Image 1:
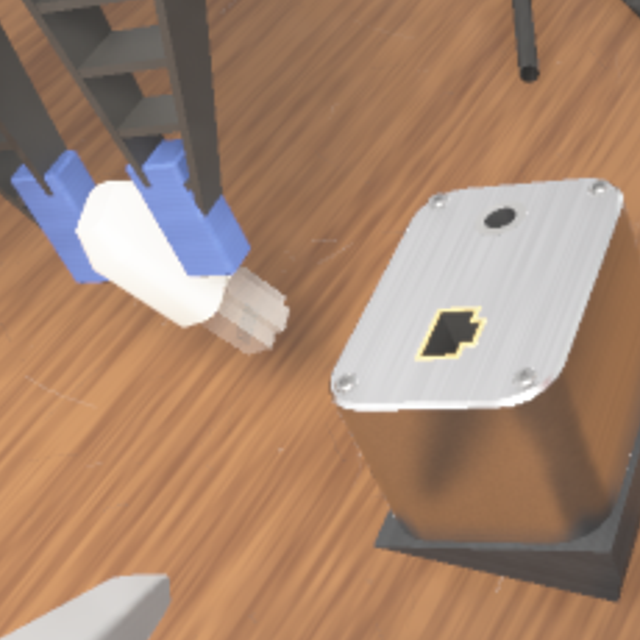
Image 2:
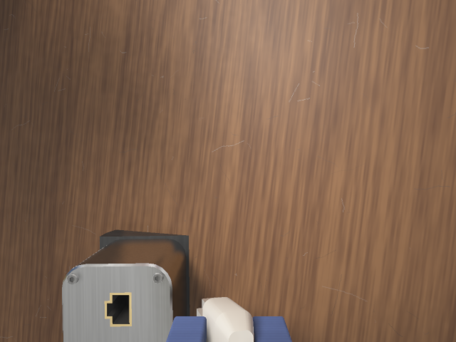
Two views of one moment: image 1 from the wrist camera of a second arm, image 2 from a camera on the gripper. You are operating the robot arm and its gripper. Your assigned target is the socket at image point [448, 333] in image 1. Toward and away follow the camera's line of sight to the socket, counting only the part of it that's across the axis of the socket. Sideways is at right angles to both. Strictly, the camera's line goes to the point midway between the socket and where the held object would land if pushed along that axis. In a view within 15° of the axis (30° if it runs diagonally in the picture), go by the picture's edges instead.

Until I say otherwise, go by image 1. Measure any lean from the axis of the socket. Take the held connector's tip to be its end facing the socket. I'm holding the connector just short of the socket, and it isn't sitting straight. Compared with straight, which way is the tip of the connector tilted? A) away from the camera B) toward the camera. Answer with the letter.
A
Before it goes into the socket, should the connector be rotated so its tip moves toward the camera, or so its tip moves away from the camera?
It should be rotated so its tip moves toward the camera.
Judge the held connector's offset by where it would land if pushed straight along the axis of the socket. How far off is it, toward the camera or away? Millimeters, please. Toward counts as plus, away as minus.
-23 mm
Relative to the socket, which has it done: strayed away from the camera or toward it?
away
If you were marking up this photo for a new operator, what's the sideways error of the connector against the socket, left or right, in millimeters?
Left, 29 mm
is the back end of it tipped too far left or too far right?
left
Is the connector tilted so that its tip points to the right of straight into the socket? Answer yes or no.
yes
